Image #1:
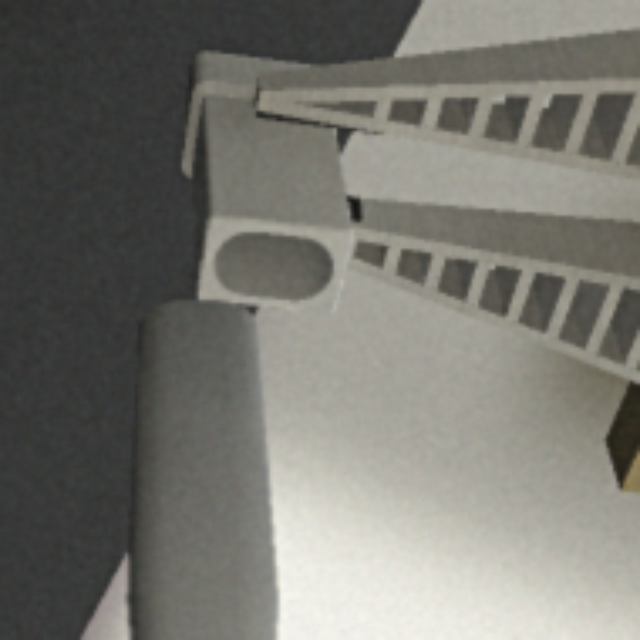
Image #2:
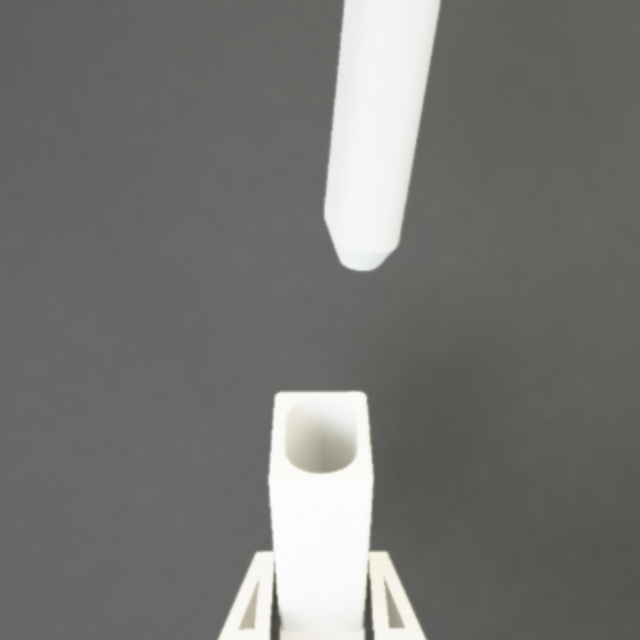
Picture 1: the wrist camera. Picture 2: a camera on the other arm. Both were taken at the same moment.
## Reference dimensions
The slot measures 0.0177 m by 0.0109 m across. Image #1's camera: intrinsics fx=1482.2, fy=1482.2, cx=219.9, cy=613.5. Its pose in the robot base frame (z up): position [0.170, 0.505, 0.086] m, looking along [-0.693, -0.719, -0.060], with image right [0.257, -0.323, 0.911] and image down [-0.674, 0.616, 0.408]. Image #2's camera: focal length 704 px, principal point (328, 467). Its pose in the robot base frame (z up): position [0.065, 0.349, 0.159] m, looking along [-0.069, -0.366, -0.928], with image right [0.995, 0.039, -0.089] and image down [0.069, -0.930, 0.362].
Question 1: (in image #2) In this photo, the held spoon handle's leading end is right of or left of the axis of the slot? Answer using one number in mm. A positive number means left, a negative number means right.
-5
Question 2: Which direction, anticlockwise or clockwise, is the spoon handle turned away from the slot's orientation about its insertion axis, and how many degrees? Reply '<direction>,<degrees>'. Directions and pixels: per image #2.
anticlockwise,9
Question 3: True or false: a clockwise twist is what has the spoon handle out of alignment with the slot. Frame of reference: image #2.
False
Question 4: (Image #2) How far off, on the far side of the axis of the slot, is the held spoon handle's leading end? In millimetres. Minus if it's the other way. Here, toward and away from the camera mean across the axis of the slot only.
13
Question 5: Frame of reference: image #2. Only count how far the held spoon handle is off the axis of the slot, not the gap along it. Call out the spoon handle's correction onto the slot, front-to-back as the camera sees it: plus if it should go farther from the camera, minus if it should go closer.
-13 mm
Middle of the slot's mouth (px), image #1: (273, 266)
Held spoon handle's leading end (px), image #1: (197, 317)
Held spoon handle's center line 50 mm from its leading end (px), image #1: (202, 551)
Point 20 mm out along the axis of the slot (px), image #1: (282, 348)
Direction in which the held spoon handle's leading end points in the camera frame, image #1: [-0.02, -0.65, 0.76]
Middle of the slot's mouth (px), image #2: (321, 433)
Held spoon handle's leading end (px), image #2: (356, 255)
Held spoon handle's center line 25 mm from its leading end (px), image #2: (383, 54)
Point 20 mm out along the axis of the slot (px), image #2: (320, 316)
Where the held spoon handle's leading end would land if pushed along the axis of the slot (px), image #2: (352, 383)
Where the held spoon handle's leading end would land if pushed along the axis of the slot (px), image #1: (193, 226)
